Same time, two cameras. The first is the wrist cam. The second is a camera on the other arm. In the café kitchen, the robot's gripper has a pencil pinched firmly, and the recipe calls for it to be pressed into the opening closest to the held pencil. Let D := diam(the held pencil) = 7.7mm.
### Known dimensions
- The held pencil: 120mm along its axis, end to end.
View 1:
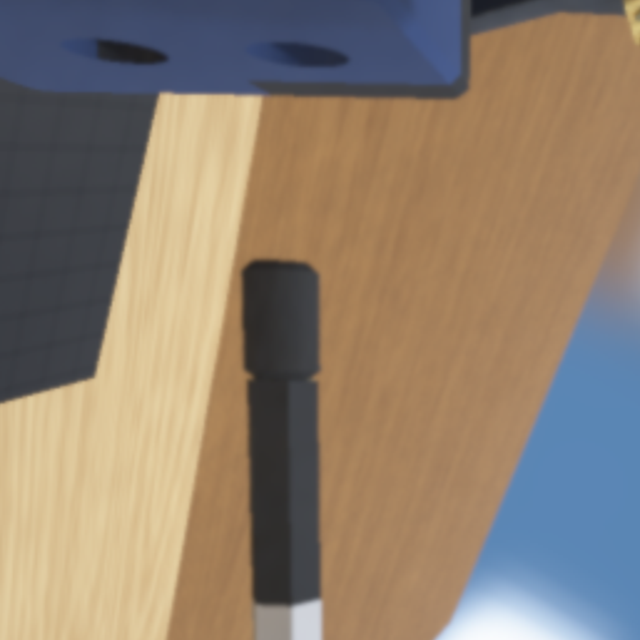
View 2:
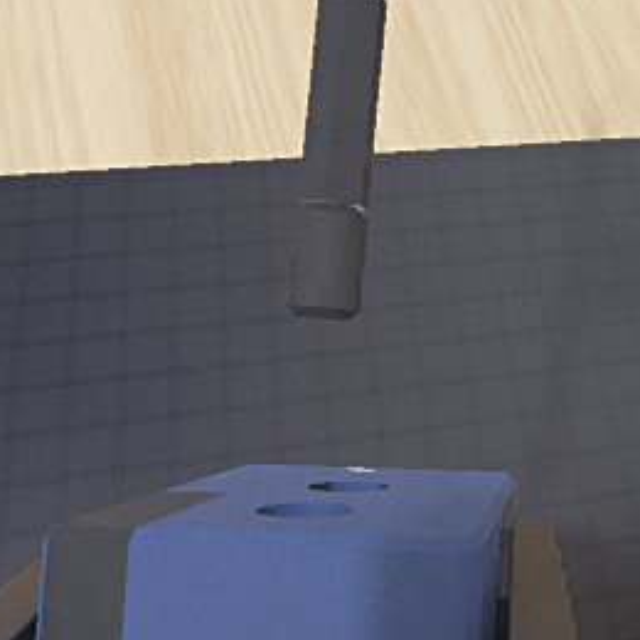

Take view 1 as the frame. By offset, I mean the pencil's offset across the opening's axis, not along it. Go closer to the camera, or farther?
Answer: Closer.
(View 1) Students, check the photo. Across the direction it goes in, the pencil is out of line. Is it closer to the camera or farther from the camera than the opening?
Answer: Farther
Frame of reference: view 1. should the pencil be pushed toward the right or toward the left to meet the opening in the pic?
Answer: toward the right
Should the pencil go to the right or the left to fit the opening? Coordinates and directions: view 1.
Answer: It should go to the right.
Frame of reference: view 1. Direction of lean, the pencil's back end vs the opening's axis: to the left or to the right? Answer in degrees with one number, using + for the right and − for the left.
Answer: 0
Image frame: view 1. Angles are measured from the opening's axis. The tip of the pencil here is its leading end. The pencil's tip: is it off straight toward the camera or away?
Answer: Away, by 3°.
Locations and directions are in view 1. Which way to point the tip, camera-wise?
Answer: Toward the camera.
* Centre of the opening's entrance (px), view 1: (298, 55)
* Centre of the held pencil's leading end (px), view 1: (280, 261)
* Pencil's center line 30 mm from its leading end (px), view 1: (285, 548)
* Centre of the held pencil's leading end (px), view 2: (322, 317)
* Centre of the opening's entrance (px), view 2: (305, 510)
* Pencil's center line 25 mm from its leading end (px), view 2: (344, 89)
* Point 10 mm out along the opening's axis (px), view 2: (310, 412)
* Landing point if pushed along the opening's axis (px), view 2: (312, 506)
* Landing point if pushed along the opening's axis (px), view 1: (275, 54)
